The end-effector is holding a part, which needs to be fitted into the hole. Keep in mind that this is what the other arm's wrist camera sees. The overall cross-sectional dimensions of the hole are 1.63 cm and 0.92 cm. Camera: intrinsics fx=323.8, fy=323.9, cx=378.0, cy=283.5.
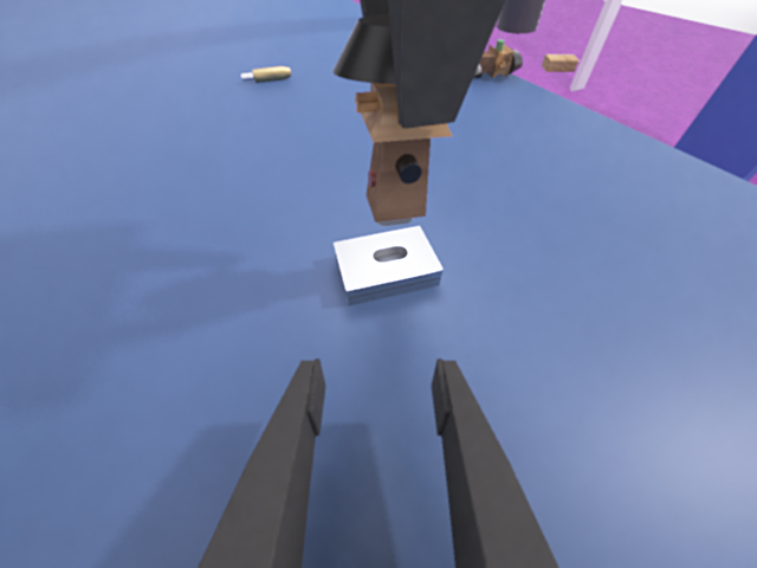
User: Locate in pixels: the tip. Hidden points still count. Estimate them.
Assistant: (393, 217)
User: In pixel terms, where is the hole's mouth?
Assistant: (390, 254)
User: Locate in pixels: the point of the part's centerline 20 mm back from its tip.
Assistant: (398, 170)
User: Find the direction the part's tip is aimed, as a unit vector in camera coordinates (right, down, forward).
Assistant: [-0.04, 0.63, 0.78]
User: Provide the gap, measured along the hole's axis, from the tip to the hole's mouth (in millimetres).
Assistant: 22.5
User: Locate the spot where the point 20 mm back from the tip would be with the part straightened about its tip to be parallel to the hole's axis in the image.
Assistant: (395, 170)
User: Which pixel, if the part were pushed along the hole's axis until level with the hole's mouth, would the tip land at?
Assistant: (392, 258)
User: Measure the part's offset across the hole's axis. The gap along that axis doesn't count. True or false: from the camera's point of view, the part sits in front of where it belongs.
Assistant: True
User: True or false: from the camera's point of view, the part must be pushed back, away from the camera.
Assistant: True
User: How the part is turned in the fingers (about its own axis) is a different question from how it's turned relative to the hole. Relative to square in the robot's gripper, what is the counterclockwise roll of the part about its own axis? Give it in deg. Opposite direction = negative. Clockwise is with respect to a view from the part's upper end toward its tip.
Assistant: 0
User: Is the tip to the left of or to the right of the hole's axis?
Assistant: Right
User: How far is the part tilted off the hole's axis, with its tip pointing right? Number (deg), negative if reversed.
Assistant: -3
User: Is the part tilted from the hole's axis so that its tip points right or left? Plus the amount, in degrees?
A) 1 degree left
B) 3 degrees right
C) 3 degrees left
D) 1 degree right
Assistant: C
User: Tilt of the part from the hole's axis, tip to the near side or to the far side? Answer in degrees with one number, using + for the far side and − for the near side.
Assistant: 0
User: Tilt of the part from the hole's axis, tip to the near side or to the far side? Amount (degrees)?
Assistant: 0 degrees
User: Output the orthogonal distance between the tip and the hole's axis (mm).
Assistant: 2.8
